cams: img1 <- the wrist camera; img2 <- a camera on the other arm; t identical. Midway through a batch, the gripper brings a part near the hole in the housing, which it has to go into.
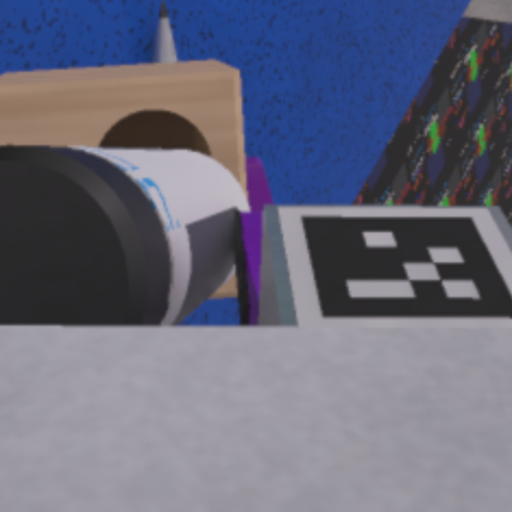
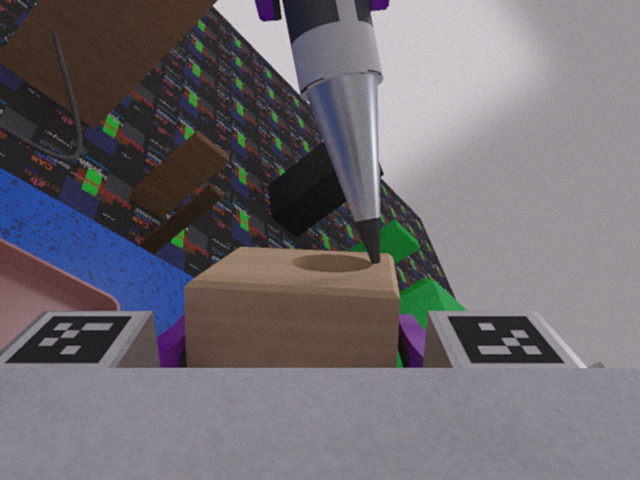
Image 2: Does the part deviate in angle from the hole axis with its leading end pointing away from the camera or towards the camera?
towards

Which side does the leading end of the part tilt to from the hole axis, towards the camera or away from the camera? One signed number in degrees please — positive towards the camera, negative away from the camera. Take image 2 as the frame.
9
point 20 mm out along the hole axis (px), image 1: (158, 189)
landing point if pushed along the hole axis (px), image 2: (375, 271)
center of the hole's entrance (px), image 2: (331, 262)
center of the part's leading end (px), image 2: (376, 263)

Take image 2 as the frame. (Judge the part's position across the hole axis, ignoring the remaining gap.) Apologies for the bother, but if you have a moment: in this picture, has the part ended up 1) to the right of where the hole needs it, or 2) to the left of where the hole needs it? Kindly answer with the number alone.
1

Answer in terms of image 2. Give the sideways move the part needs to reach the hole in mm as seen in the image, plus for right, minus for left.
-9.6 mm

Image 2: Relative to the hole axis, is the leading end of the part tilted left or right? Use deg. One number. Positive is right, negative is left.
13

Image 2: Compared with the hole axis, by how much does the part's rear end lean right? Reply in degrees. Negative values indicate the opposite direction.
-13
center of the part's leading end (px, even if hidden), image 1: (221, 208)
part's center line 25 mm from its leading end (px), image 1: (194, 218)
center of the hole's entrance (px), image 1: (153, 167)
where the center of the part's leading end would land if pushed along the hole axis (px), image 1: (220, 206)
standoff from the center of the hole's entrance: 1.8 mm

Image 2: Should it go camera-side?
No.

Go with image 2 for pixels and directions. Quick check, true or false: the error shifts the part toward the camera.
True
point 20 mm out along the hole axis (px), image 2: (333, 172)

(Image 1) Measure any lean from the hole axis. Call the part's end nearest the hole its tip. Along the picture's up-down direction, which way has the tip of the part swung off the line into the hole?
Downward

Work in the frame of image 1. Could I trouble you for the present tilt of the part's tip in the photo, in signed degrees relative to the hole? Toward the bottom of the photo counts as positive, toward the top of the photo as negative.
+7°
